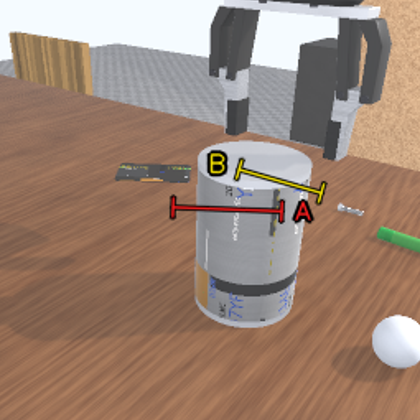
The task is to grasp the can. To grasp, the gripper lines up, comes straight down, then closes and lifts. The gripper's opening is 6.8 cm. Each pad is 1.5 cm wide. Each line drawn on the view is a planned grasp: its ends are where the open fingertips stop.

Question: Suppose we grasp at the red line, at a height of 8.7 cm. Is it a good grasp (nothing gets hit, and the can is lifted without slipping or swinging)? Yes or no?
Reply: No
